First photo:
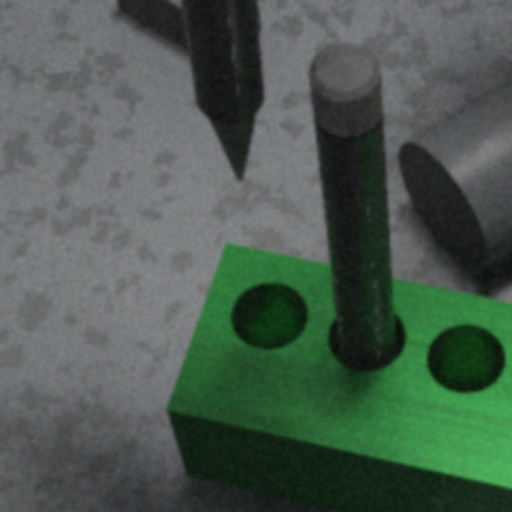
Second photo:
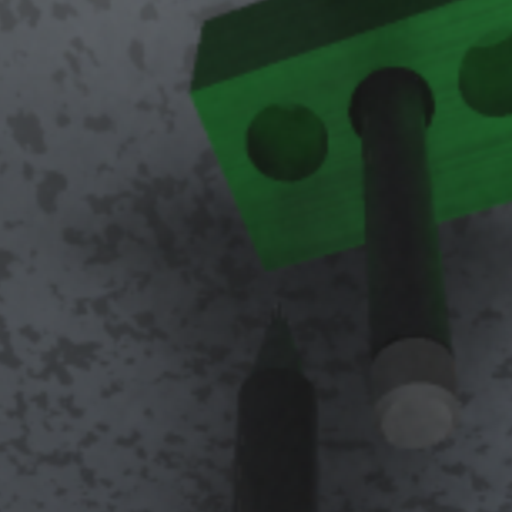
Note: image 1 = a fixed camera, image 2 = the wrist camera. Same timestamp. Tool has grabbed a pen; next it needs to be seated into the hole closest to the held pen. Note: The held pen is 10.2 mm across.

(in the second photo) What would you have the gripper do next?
It's lined up and straight, so guide it straight in.
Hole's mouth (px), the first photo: [269, 315]
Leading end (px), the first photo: [240, 178]
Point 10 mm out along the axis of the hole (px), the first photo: [264, 286]
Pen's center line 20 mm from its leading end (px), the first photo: [230, 97]
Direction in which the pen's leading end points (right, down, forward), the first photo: [0.00, 0.42, 0.91]
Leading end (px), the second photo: [278, 305]
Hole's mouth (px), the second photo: [286, 143]
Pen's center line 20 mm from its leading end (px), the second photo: [277, 397]
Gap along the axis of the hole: 43.1 mm
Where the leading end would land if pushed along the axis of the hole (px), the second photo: [286, 149]
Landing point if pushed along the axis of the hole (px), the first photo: [266, 319]
